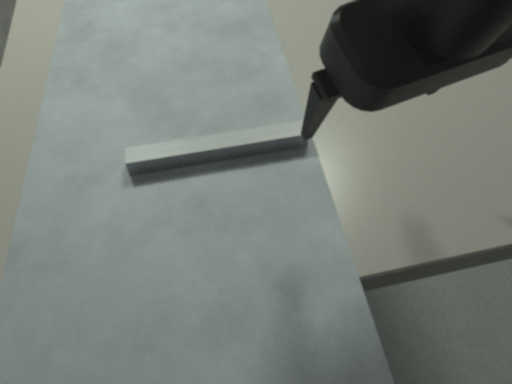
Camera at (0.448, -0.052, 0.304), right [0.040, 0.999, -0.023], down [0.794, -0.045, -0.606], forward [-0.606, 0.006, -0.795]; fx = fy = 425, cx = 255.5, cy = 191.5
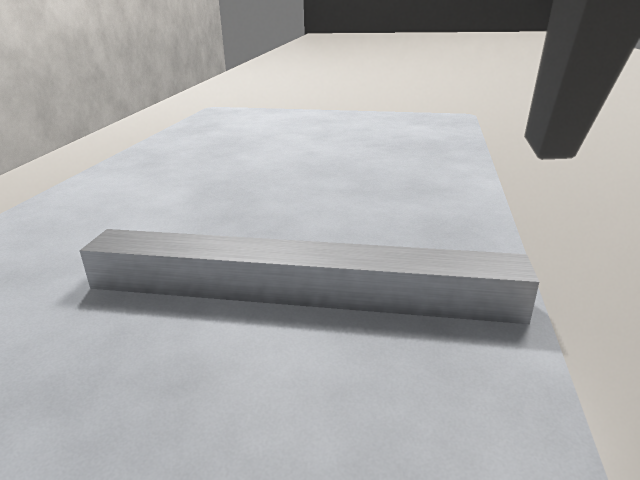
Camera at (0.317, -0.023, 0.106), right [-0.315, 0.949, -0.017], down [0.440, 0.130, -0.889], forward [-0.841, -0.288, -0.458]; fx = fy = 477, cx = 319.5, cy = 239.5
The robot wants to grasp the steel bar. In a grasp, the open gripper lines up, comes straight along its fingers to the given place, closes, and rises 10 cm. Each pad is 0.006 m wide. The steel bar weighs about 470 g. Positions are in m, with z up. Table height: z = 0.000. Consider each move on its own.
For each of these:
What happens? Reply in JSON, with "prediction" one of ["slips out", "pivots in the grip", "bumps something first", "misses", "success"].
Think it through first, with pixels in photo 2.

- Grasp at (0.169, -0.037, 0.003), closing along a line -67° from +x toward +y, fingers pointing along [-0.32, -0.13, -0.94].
Open fingertips: (272, 314) and (552, 297)
Their height above the table: 0.003 m
Way in: clear.
The fingers overlap it by 0.017 m from their tips.
They meet a corner or a slope.
That's too steep for friction to hold.
Answer: {"prediction": "slips out"}

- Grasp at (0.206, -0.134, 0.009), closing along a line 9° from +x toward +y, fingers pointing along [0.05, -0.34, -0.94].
Open fingertips: (21, 419) and (187, 237)
Their height above the table: 0.009 m
Way in: clear.
The fingers overlap it by 0.011 m from their tips.
Width at the pads: 0.021 m
Once gripped, the pads press on it about 10° from head-on.
Weight: about 470 g
Center of mass: (298, 272)
That's more twist than the pads can resist.
Answer: {"prediction": "pivots in the grip"}

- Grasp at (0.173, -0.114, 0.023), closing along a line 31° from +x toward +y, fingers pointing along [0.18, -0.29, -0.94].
Open fingertips: (213, 189) and (223, 315)
Their height above the table: 0.023 m
Way in: clear.
Between the pads: nothing. They close 0.004 m short of it.
Answer: {"prediction": "misses"}

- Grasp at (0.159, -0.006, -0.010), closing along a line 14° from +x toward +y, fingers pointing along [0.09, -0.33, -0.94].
Open fingertips: (547, 451) and (469, 264)
Their height above the table: -0.010 m
Way in: a finger hits the table at (482, 241).
Answer: {"prediction": "bumps something first"}

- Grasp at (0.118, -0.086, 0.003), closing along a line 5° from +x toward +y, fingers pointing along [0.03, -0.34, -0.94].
Open fingertips: (301, 289) and (349, 192)
Their height above the table: 0.003 m
Way in: a finger hits the steel bar at (316, 265).
Answer: {"prediction": "bumps something first"}
